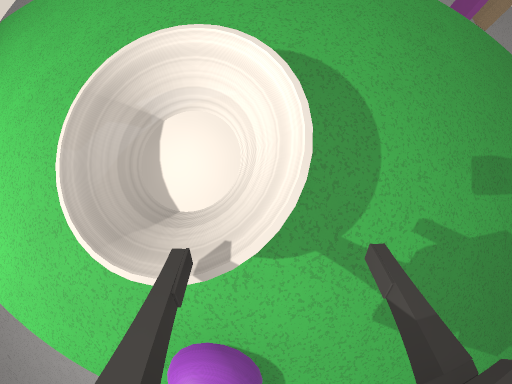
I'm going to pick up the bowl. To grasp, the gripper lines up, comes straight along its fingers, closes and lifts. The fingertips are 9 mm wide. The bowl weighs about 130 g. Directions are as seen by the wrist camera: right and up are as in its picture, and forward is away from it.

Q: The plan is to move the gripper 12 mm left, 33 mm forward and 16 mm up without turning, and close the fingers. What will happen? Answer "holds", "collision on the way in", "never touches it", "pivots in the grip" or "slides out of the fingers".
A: pivots in the grip
